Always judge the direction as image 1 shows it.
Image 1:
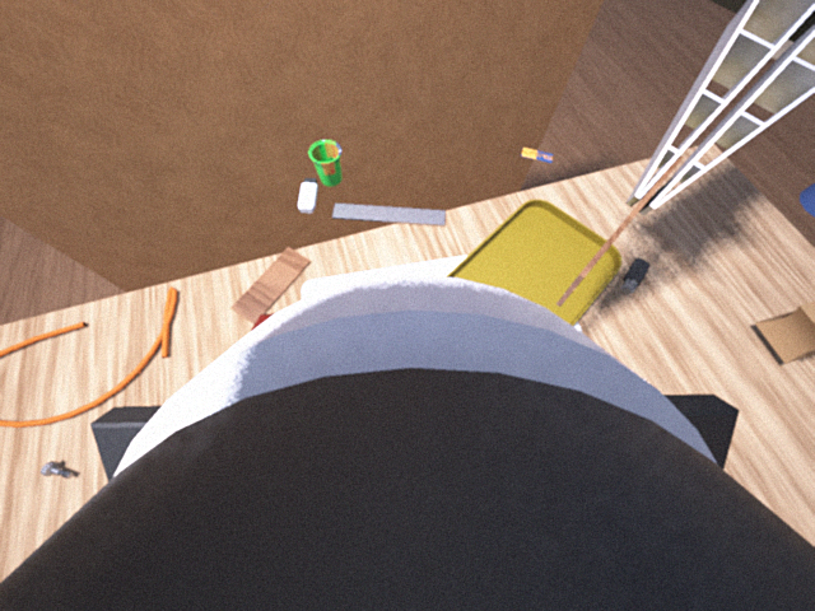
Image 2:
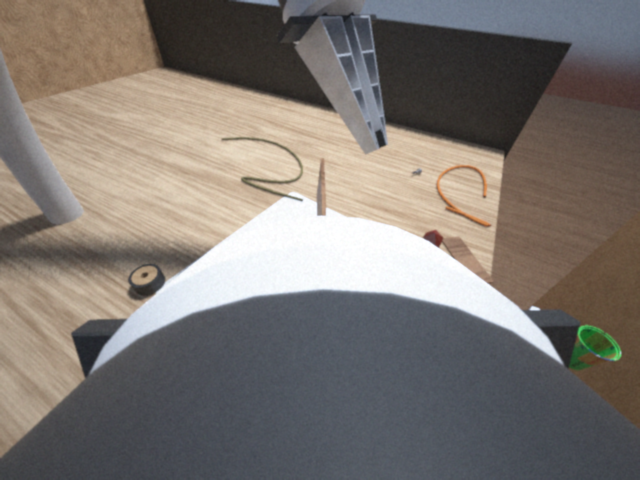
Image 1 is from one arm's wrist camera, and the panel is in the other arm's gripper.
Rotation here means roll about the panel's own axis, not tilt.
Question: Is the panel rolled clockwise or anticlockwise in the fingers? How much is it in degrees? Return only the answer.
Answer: 7° anticlockwise
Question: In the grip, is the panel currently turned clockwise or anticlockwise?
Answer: anticlockwise
